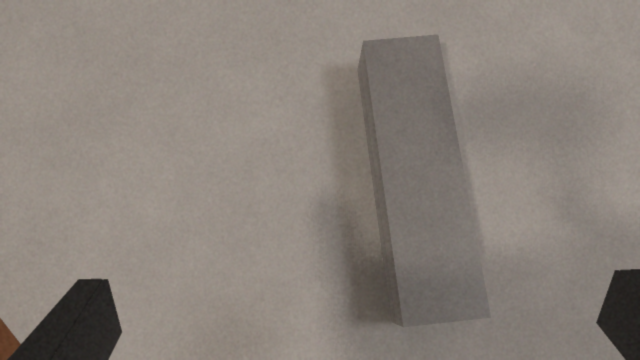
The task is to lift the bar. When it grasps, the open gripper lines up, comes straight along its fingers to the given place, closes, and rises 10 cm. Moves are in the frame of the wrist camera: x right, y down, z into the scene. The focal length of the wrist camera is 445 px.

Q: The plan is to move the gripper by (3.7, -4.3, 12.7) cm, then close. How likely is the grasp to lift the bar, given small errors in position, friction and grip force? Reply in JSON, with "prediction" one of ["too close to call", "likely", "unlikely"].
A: {"prediction": "likely"}

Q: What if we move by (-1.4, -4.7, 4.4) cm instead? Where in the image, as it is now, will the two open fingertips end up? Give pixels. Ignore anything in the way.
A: (137, 107) and (467, 103)

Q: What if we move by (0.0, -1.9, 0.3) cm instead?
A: (121, 211) and (596, 204)

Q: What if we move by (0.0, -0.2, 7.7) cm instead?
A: (209, 243) and (475, 239)

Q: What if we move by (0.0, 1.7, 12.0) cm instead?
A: (232, 270) and (443, 266)

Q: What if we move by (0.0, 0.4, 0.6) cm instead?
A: (129, 316) and (586, 307)
